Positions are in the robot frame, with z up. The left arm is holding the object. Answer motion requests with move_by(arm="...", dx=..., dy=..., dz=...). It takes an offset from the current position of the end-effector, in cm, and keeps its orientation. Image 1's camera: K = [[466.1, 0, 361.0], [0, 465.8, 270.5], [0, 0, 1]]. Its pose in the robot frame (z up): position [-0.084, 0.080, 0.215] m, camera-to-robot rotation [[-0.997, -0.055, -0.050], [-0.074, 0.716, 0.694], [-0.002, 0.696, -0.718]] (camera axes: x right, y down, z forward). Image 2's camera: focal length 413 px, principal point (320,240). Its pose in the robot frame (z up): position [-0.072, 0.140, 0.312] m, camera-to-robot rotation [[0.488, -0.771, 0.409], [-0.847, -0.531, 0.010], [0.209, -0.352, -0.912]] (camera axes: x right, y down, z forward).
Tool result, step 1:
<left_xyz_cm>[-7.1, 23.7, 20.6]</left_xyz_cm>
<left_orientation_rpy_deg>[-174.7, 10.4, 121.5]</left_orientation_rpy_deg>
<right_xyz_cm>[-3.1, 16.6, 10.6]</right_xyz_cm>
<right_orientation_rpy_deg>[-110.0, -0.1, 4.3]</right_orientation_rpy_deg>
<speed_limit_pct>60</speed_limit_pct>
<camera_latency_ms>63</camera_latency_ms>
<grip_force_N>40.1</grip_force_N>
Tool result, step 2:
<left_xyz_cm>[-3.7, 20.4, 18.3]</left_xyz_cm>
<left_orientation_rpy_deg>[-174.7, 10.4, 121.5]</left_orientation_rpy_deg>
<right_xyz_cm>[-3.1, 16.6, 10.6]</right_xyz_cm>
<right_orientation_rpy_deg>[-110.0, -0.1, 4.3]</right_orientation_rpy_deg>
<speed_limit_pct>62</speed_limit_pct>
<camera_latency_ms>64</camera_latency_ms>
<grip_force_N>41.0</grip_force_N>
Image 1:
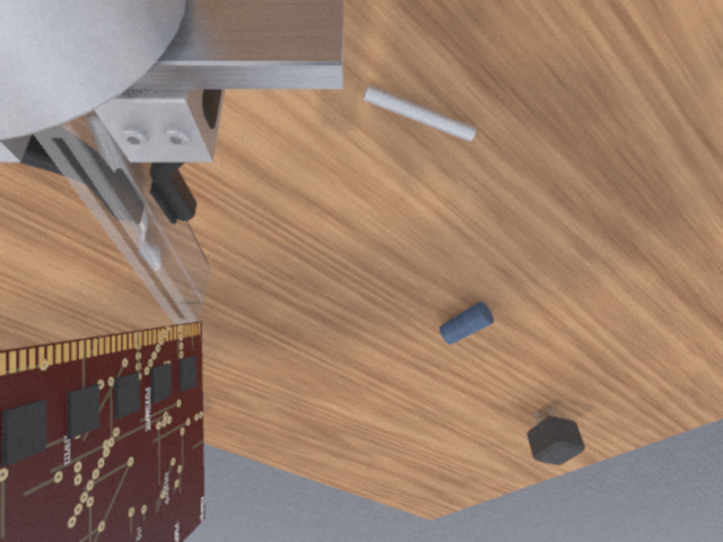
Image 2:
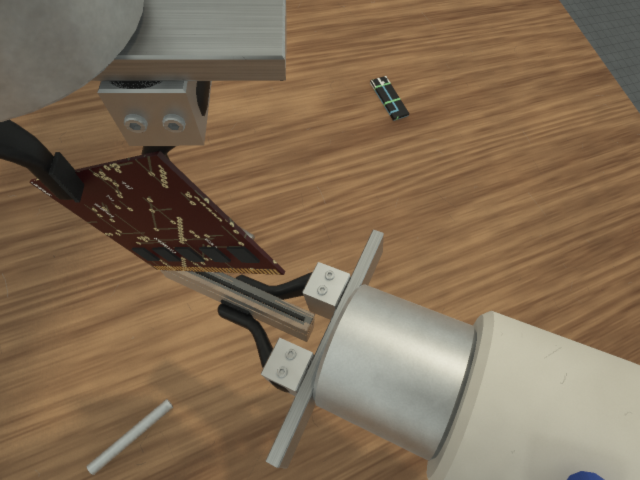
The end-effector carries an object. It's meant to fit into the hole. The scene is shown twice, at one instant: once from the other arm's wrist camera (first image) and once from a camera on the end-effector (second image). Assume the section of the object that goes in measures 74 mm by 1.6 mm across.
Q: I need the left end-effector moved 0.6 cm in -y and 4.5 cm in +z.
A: move_by(arm="left", dx=0.0, dy=-0.6, dz=4.5)
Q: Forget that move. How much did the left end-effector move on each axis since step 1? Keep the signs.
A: [3.4, -3.3, -2.3]
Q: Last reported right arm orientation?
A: [-110.0, -0.1, 4.3]
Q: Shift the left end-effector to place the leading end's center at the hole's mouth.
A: move_by(arm="left", dx=0.3, dy=-0.6, dz=-2.1)
